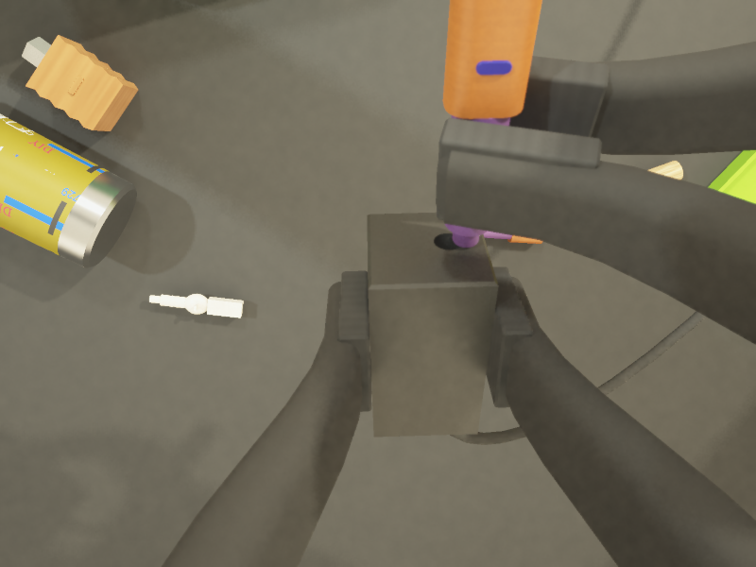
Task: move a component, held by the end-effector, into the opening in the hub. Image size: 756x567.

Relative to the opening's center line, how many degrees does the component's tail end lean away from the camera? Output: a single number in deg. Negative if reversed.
-8
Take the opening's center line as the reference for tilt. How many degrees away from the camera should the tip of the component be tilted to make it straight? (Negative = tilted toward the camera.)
-8°
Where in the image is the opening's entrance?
[448, 241]
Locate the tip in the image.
[465, 239]
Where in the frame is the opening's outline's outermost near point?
[447, 249]
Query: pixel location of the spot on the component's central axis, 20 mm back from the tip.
[475, 155]
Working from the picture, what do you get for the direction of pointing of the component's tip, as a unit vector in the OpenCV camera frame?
[0.02, 0.69, 0.73]
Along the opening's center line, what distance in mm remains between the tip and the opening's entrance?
1 mm
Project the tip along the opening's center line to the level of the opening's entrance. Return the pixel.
[465, 244]
